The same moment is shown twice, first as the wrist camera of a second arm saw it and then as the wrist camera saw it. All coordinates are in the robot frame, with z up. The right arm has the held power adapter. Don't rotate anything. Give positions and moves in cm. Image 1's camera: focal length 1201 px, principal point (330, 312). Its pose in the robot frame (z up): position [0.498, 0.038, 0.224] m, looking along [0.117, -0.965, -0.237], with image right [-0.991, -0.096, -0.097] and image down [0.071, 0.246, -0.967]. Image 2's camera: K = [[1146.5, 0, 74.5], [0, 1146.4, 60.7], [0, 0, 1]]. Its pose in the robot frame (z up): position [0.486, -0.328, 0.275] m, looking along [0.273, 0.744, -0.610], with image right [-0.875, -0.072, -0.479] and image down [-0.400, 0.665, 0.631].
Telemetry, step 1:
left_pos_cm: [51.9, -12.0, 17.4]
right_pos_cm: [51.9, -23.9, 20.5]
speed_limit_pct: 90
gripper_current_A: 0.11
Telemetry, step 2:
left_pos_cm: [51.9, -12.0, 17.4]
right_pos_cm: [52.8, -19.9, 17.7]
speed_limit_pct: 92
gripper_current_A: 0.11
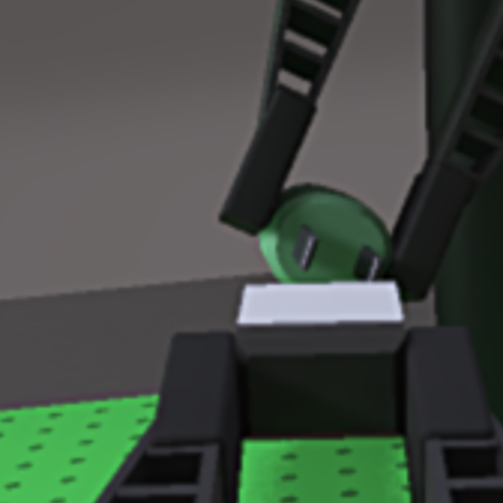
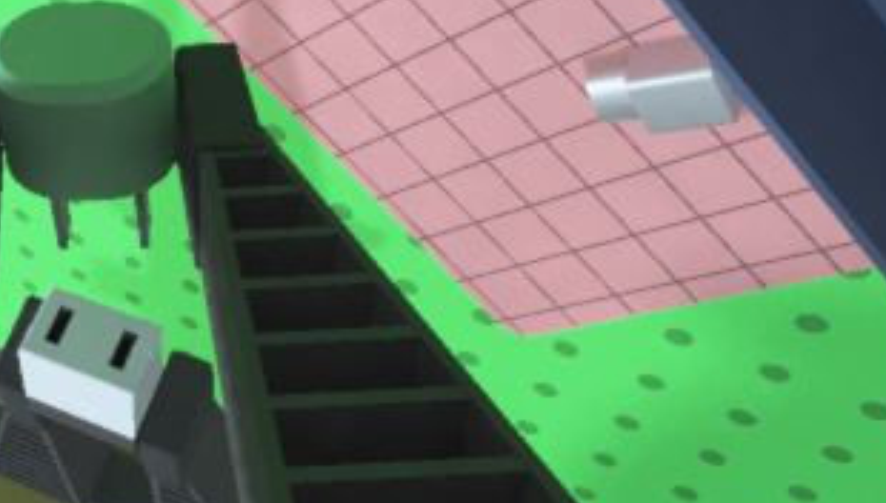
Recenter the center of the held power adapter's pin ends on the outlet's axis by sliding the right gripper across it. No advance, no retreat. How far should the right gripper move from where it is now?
[0.4, 0.0, 0.0]

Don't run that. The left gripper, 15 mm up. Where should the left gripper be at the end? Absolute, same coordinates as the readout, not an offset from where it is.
[51.9, -12.0, 18.9]
